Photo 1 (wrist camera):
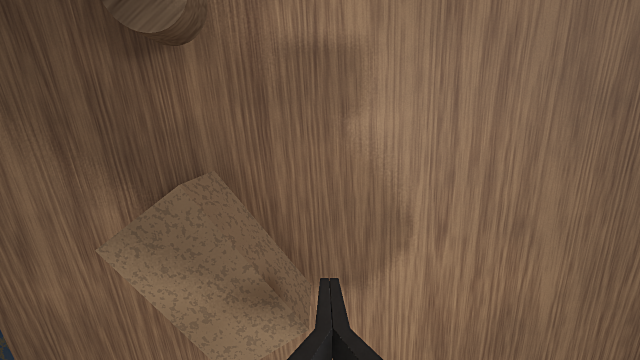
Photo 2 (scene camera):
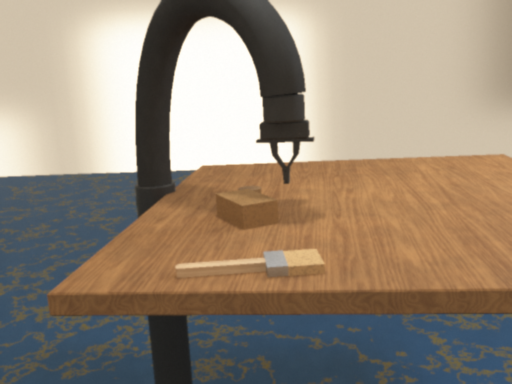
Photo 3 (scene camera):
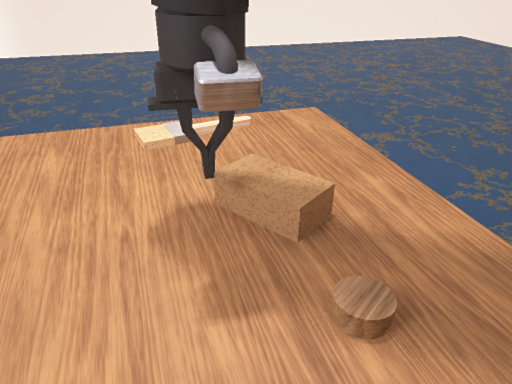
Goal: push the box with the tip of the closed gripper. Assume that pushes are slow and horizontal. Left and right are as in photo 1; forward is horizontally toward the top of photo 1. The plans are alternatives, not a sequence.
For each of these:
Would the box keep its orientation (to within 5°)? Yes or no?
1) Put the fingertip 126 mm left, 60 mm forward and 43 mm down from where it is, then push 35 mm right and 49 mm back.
Yes
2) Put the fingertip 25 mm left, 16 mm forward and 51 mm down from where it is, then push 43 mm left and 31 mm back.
Yes
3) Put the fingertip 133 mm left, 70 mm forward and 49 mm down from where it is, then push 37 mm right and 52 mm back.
Yes
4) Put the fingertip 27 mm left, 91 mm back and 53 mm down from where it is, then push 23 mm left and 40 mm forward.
Yes
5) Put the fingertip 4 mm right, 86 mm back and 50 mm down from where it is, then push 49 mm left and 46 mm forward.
Yes
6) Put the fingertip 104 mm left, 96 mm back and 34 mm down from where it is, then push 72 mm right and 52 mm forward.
No
